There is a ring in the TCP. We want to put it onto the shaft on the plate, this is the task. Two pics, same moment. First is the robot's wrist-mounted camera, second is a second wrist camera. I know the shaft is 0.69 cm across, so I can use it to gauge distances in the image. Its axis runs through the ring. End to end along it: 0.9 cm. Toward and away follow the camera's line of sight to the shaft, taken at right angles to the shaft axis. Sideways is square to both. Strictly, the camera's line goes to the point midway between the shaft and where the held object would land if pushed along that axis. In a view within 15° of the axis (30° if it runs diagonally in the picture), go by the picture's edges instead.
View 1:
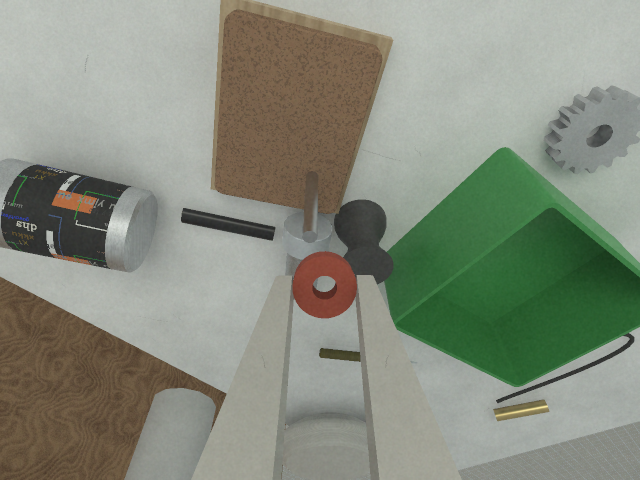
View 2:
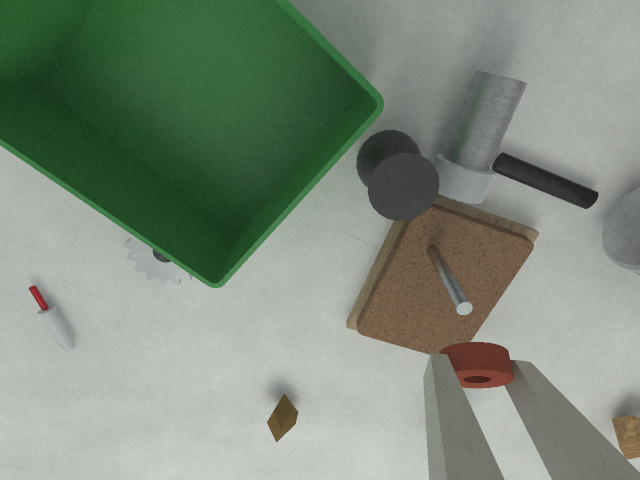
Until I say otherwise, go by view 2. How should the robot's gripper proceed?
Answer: Tilt the ring's back end 18° right and 24° closer to the camera, pivoting on its leading end. Move the ring 5.1 mm right and 3.6 mm farther from the camera. Then guide it straight on.
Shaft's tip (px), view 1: [309, 237]
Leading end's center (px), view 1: [324, 280]
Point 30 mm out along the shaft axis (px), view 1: [307, 285]
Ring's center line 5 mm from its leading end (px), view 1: [324, 284]
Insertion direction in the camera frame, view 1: [0.00, -0.63, 0.78]
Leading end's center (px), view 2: [472, 353]
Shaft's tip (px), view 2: [464, 308]
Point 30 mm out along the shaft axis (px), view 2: [492, 359]
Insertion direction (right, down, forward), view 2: [0.01, -0.44, 0.90]
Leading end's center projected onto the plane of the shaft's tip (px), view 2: [450, 307]
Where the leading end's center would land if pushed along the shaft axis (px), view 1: [323, 236]
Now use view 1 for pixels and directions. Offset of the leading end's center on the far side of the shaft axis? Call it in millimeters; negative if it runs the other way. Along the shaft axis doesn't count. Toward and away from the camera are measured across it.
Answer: -0.3
